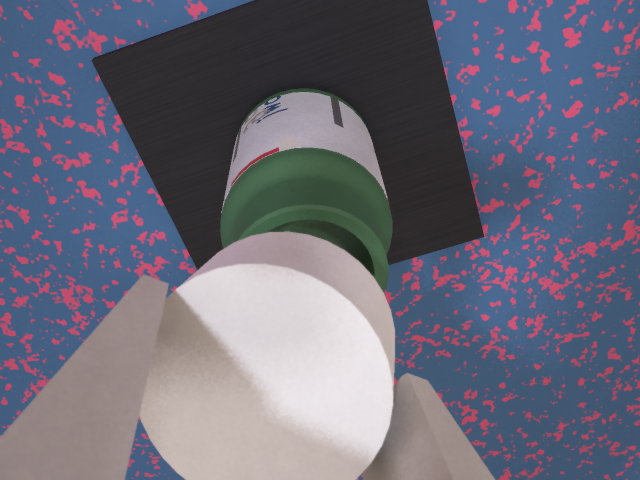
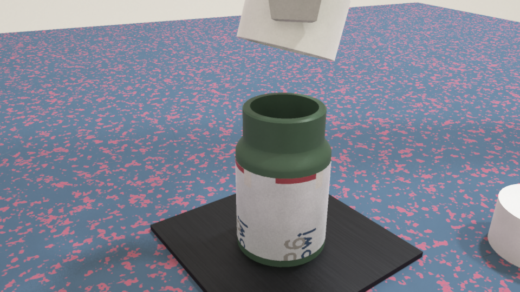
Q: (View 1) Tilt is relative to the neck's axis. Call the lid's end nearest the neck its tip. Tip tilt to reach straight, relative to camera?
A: 17.5° toward the camera.
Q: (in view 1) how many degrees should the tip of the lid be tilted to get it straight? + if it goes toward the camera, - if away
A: +17.5°
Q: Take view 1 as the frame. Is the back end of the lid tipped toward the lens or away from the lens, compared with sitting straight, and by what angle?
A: Toward the lens, 17.5°
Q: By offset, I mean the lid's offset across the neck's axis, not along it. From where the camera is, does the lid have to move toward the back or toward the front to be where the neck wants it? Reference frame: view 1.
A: back
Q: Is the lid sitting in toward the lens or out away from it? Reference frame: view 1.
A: in
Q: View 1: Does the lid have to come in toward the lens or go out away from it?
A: out
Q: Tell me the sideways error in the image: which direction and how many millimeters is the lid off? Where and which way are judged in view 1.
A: Left, 5.3 mm
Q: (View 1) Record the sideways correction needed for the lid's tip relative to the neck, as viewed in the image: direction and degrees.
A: Left, 9.0°
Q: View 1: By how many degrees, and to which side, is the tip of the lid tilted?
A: 9.0° to the right
